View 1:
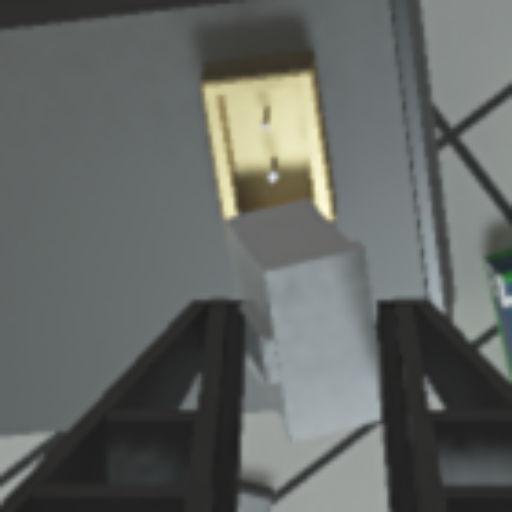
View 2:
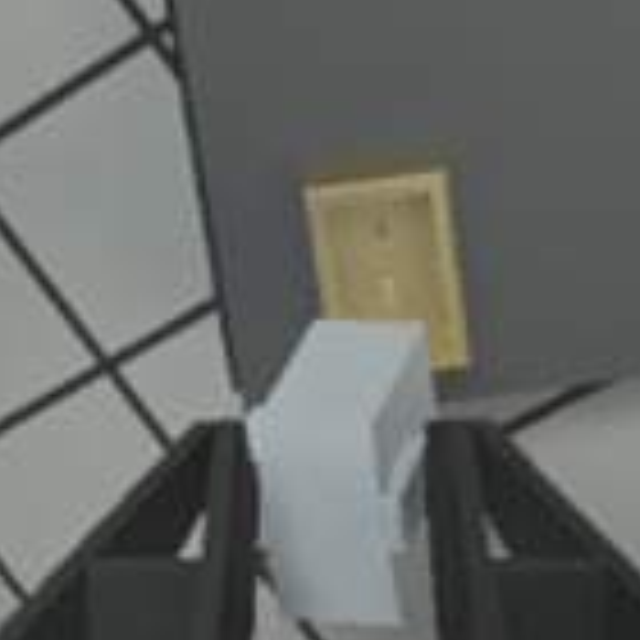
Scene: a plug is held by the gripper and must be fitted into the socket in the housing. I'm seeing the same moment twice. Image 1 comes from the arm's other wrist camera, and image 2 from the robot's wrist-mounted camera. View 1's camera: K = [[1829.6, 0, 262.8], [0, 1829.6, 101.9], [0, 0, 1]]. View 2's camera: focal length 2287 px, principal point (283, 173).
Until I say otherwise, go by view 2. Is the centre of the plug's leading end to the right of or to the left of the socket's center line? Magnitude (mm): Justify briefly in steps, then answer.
Leading end at (382, 406), socket at (389, 281)
Gap along the axis ≈ 26.1 mm
Pushed straight in, it lands at (363, 268)
Its miss has a component of 23.4 px to the left
Scale that way ≈ 11.55 px/mm
Offset = 23.4 / 11.55 = 2.0 mm
So: left, 2.0 mm
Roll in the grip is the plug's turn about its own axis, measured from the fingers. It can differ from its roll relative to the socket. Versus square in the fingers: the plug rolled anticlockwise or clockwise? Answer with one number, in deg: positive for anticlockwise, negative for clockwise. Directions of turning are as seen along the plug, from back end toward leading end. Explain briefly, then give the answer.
Across its leading end, its midline runs from (329, 404) to (436, 407)
Square in the fingers, that would run from (328, 397) to (437, 414)
So it's rolled about 8° anticlockwise
So: 8
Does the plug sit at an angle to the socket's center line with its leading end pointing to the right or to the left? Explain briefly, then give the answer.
Leading end at (382, 406)
10 mm back along its center line: (346, 477)
If it were straight, that would be at (391, 469)
The difference has a component of 45.3 px to the left
At about 13.89 px/mm, that's 45.3 / 13.89 = 3.3 mm
Its back end leans asin(3.3 / 10) = 19° that way, so its leading end points to the right
So: right
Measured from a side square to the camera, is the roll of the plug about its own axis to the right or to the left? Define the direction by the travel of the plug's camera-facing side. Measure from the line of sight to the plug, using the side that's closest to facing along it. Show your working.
Across its leading end, its midline runs from (329, 404) to (436, 407)
Square to the camera, that would run from (332, 380) to (432, 431)
So it's rolled about 30° to the left
So: left
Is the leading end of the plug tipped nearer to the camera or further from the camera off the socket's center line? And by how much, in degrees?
nearer, 3°
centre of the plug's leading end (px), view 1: (277, 279)
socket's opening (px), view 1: (268, 157)
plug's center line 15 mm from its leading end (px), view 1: (324, 342)
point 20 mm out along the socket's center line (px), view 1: (257, 239)
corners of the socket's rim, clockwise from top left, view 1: (216, 96), (299, 86), (319, 217), (237, 226)
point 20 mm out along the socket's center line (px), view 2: (405, 384)
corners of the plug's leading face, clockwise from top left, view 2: (316, 318), (425, 320), (447, 492), (342, 487)
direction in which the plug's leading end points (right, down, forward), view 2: [0.29, -0.43, 0.85]
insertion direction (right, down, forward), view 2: [-0.02, -0.36, 0.93]
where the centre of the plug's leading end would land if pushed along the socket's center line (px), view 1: (289, 168)
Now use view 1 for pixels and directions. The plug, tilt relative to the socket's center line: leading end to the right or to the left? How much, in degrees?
left, 18°
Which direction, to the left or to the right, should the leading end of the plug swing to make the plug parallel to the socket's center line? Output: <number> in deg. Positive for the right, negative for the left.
18
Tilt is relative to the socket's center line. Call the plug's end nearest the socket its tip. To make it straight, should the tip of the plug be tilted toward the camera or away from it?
The tip should be tilted 7° toward the camera.
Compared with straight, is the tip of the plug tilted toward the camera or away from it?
The tip is tilted 7° away from the camera.
